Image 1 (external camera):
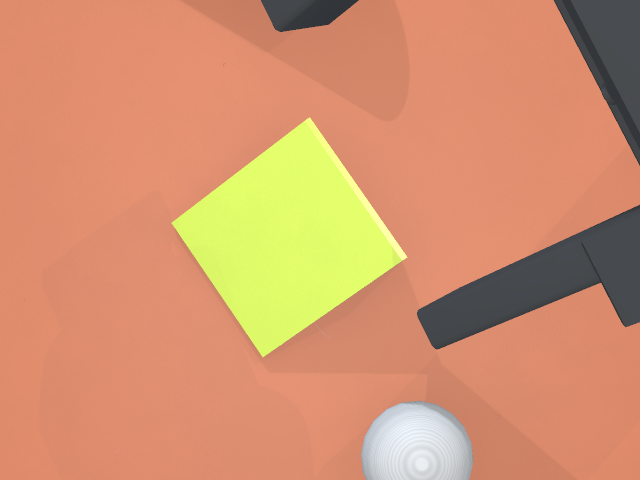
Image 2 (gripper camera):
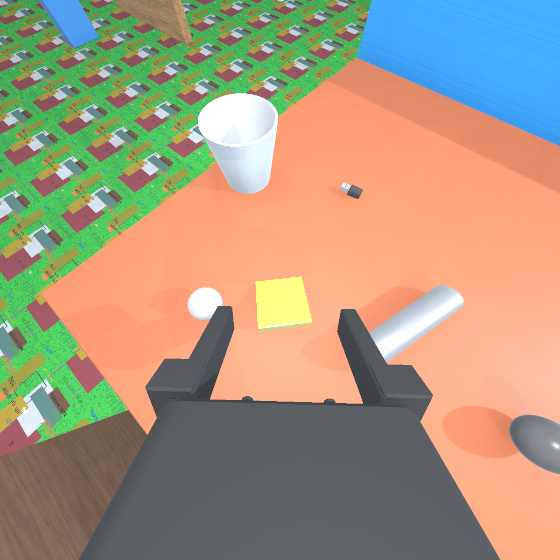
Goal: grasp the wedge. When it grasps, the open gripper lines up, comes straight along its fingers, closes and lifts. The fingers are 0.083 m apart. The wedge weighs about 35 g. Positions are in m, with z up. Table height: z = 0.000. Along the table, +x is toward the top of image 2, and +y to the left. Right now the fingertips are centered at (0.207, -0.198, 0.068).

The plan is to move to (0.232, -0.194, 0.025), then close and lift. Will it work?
No.
